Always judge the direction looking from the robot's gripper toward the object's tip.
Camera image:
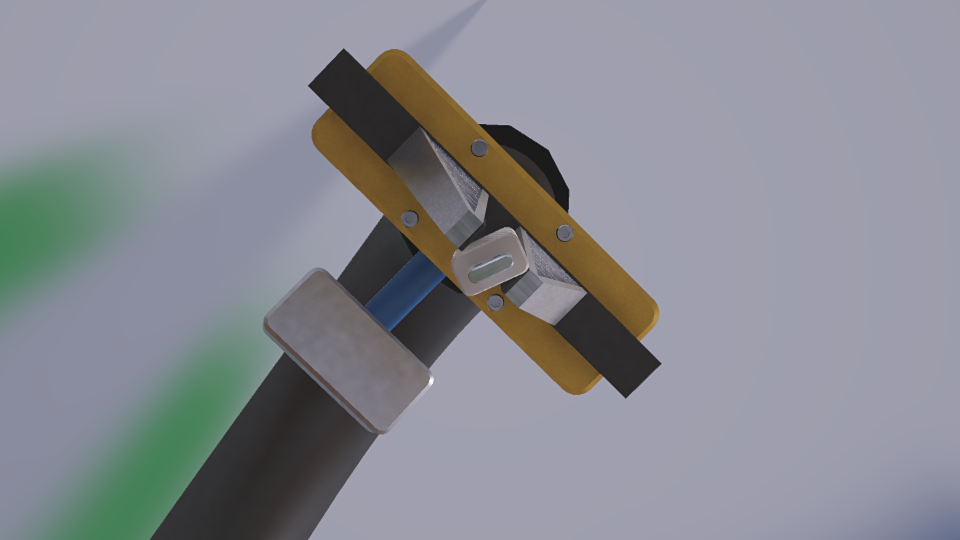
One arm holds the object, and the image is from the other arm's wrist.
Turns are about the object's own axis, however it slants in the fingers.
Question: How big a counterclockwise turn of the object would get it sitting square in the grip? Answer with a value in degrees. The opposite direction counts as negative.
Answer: -20.9
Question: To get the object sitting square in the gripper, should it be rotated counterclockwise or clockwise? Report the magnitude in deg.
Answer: clockwise, 20.9 deg
